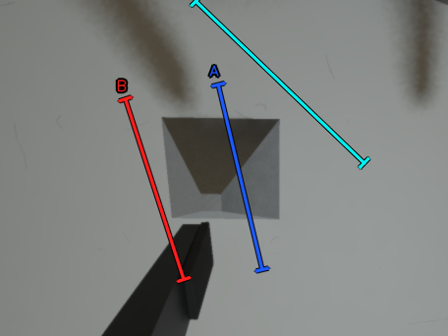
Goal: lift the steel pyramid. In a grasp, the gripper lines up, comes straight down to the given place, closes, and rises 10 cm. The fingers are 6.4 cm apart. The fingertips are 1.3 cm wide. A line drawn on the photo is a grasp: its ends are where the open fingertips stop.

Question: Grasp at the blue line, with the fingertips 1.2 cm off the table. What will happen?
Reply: It slips out of the fingers as they lift.
